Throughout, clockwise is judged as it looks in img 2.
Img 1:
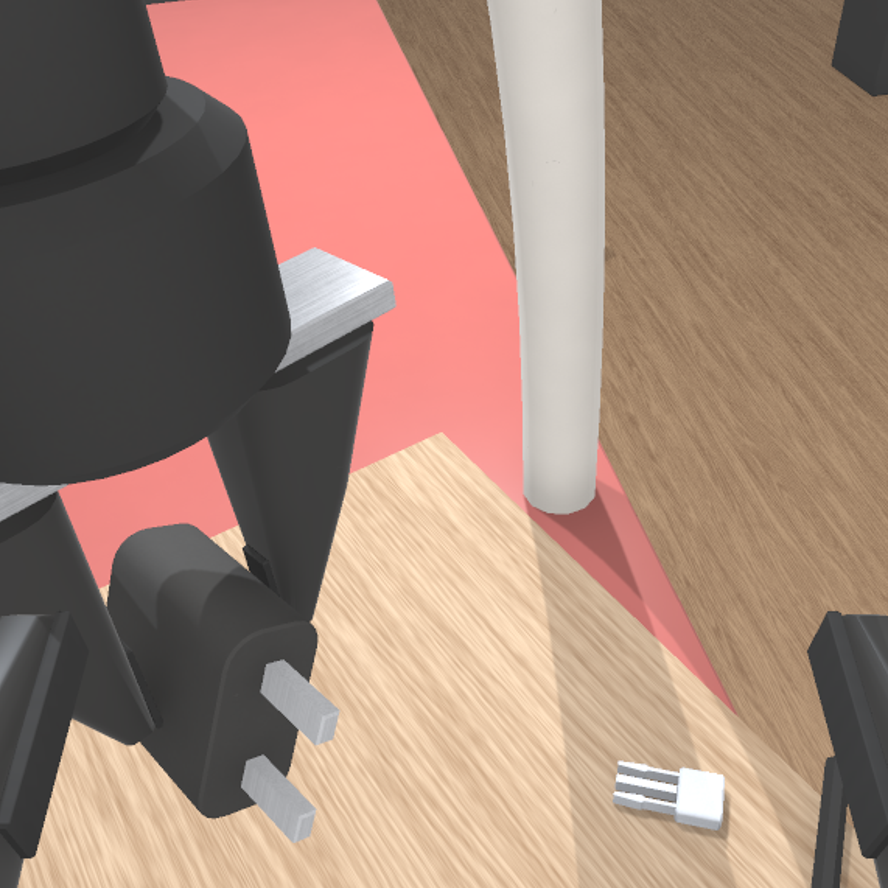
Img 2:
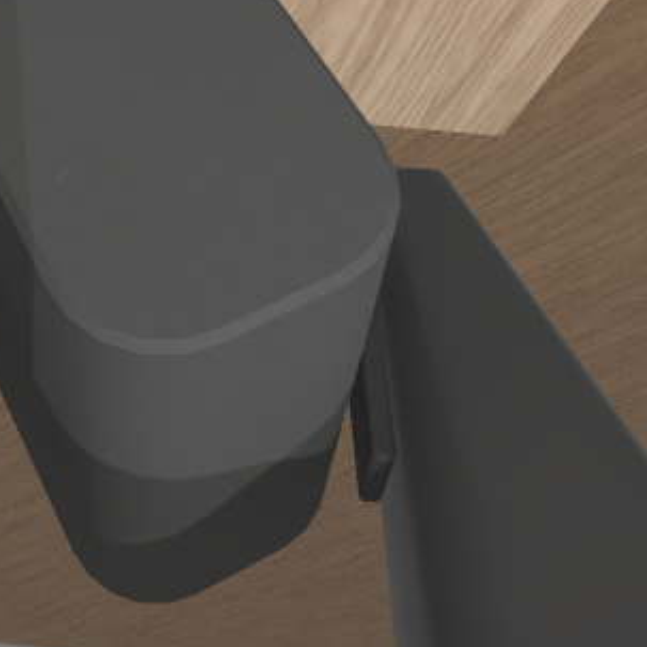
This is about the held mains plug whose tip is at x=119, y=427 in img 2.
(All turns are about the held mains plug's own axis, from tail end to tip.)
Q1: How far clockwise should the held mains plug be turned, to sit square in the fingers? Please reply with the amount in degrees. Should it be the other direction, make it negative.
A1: 27
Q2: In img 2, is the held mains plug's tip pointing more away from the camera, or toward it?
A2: away
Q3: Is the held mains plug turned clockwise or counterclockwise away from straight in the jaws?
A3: counterclockwise
